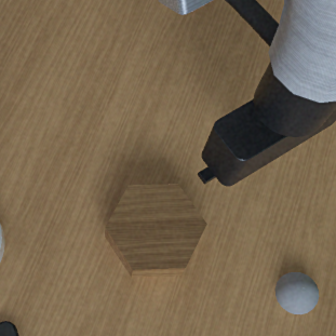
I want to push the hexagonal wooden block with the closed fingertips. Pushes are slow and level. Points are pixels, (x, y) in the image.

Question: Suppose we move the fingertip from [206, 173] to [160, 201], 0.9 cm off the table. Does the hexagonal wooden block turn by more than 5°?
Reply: Yes.
